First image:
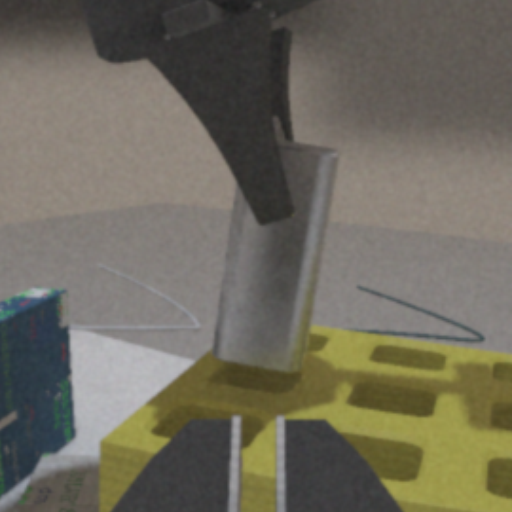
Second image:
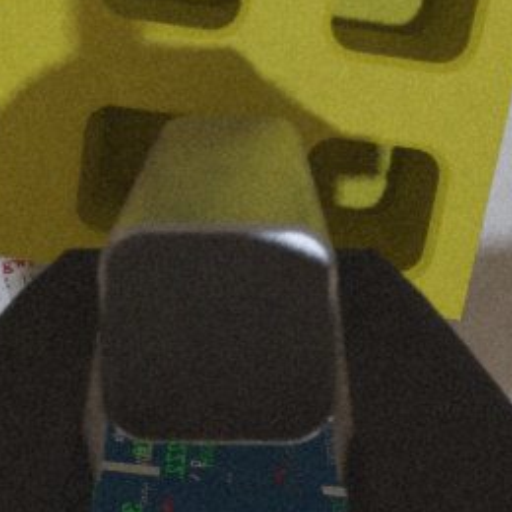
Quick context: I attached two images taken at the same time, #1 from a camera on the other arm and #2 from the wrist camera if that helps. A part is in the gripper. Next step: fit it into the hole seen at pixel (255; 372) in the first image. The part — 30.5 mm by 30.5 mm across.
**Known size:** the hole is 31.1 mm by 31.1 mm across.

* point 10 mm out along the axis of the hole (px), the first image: [257, 347]
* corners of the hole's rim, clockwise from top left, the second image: [85, 103], [223, 123], [204, 250], [72, 232]
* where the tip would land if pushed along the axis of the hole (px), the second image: [230, 165]
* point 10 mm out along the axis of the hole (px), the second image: [141, 194]
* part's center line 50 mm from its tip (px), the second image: [222, 274]
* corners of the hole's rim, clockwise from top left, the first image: [201, 378], [229, 354], [306, 366], [285, 393]
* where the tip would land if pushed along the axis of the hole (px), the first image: [256, 391]
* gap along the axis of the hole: 13.6 mm
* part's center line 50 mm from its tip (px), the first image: [282, 211]
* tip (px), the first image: [259, 354]
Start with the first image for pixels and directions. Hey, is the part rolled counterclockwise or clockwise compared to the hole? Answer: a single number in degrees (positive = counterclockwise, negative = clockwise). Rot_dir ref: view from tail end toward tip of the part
+8
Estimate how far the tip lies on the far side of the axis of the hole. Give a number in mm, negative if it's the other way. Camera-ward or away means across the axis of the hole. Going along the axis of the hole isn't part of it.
-19.4
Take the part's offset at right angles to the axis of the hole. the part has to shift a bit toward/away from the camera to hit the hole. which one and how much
away, 19.4 mm
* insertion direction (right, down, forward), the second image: [0.00, -0.24, 0.97]
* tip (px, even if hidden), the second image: [229, 185]
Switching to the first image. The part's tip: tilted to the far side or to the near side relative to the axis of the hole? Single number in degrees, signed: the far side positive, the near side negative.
0
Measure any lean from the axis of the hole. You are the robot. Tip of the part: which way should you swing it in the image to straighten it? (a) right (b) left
a
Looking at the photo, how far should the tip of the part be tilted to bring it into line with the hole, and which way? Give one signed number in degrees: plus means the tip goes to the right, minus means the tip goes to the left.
4°
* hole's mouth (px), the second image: [146, 178]
